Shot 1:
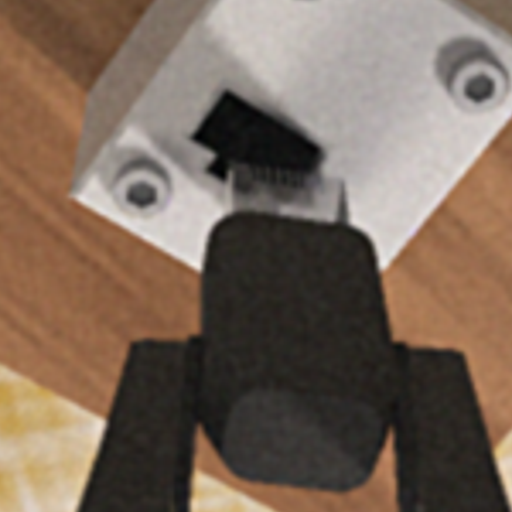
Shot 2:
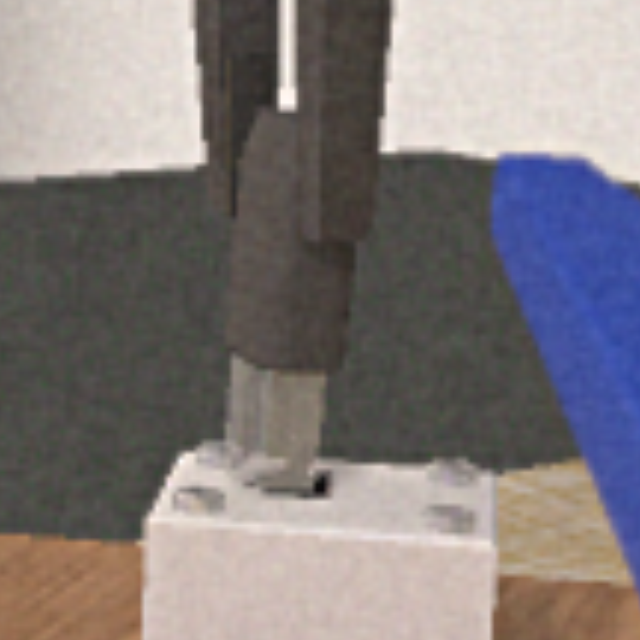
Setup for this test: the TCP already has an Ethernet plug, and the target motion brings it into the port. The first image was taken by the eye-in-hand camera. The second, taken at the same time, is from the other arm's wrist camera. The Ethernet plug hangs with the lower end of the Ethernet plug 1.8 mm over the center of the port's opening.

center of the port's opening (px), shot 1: (256, 142)
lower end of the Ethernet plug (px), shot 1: (281, 198)
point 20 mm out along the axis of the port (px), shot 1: (256, 241)
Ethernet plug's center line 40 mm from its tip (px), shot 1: (300, 411)
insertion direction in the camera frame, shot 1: [-0.04, -0.50, 0.87]
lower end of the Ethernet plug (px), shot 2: (271, 477)
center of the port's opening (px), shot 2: (299, 482)
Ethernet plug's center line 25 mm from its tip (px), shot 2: (291, 276)
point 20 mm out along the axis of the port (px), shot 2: (307, 324)
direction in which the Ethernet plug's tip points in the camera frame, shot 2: [-0.07, 0.98, 0.18]
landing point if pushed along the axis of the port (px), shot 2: (271, 491)
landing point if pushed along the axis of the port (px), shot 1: (281, 190)
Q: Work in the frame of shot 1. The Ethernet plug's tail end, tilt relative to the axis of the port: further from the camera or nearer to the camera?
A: nearer
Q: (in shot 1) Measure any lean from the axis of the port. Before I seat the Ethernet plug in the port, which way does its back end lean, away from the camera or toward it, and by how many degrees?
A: Toward the camera, by 2 degrees.
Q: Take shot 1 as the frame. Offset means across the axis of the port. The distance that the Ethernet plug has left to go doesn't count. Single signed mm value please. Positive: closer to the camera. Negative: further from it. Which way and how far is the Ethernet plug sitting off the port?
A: -5.5
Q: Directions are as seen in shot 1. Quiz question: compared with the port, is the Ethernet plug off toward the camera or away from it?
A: Away from it
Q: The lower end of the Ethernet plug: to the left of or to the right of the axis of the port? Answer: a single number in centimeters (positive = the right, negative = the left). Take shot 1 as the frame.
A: 0.25
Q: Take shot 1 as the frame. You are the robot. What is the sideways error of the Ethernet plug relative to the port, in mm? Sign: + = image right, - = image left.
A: +2.5 mm
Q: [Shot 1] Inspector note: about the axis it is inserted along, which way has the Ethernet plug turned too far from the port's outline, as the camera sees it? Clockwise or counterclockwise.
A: counterclockwise
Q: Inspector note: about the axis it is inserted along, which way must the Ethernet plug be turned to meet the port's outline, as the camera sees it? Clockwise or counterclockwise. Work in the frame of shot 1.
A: clockwise
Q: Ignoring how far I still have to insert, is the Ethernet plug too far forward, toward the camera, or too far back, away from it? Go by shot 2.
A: It's too far forward.
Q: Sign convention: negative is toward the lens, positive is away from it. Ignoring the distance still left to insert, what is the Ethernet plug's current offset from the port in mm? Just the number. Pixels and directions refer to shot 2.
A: -5.0
